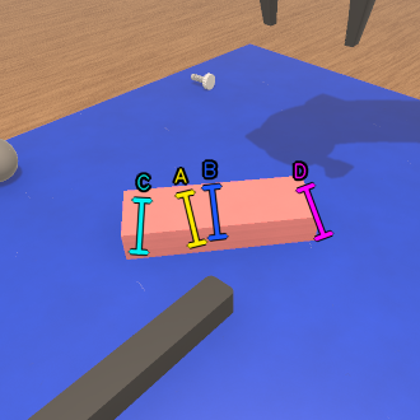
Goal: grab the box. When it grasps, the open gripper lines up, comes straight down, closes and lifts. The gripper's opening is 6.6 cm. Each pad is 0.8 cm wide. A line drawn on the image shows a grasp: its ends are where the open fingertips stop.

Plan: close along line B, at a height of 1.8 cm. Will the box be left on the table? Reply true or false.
false
